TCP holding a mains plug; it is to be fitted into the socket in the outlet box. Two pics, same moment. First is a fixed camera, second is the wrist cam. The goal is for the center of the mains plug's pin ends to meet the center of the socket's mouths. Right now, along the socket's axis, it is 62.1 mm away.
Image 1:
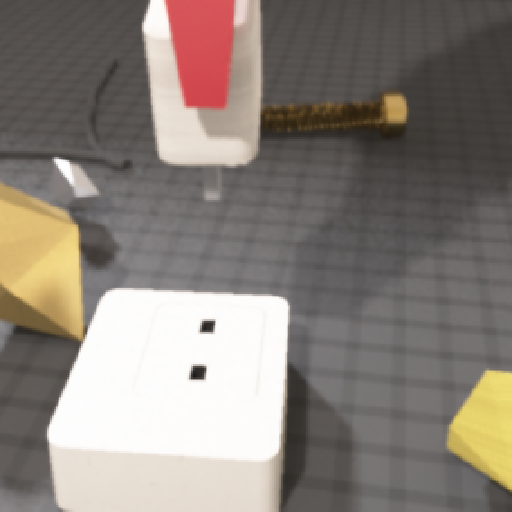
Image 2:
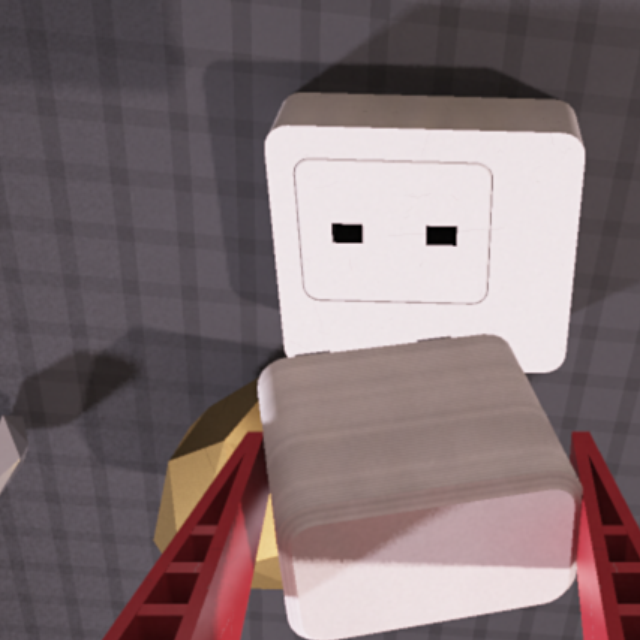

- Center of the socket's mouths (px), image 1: (203, 348)
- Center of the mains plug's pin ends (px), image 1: (216, 167)
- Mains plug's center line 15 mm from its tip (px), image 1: (213, 124)
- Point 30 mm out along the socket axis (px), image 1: (199, 264)
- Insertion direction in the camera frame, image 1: [0.03, 0.93, 0.35]
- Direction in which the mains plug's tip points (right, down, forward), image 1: [0.06, 0.83, 0.56]
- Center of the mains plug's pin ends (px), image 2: (373, 352)
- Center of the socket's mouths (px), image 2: (394, 234)
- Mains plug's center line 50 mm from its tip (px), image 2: (428, 534)
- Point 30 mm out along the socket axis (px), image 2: (385, 296)
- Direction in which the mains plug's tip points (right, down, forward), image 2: [-0.23, -0.59, 0.77]
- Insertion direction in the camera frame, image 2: [0.00, -0.61, 0.80]
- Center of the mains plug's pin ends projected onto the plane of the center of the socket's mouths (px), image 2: (394, 210)
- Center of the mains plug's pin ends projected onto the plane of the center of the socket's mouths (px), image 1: (222, 350)
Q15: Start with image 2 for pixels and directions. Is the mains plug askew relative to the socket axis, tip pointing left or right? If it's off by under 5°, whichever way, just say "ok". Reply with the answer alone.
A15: Left
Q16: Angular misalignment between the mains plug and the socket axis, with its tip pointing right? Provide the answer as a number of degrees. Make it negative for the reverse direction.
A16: -13
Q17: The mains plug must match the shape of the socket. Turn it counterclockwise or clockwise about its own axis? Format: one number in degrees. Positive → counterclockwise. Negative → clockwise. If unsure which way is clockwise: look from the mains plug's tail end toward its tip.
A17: -2
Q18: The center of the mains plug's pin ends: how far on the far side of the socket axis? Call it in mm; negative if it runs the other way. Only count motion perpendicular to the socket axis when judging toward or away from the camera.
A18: -6.0
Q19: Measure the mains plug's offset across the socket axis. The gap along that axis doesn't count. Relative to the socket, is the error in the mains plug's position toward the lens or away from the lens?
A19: Toward the lens
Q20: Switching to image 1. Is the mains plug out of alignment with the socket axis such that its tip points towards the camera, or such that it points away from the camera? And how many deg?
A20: Away, 13°
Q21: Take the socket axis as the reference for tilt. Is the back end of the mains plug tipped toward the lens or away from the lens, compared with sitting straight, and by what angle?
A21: Toward the lens, 13°
